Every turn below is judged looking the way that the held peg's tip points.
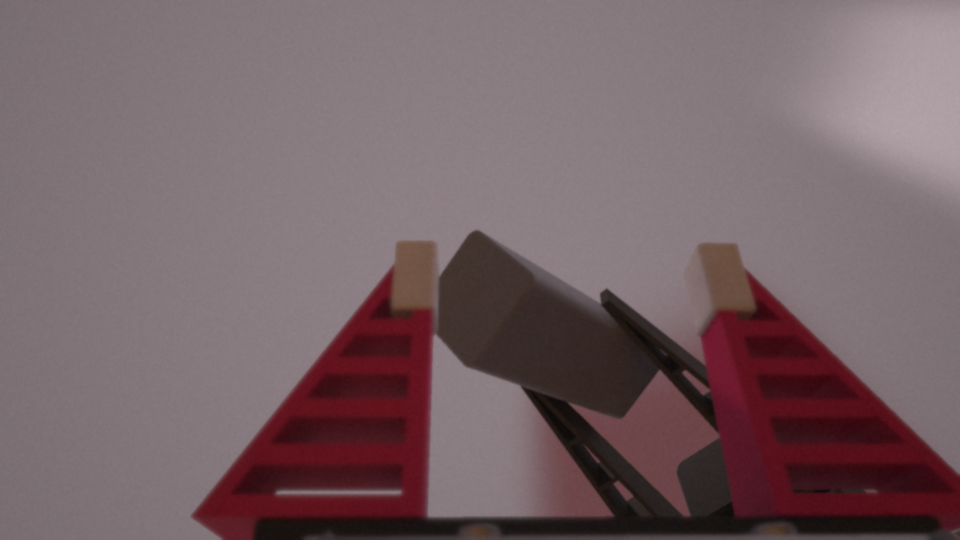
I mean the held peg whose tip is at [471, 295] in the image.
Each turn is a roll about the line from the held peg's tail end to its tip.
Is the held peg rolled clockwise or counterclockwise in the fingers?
Clockwise
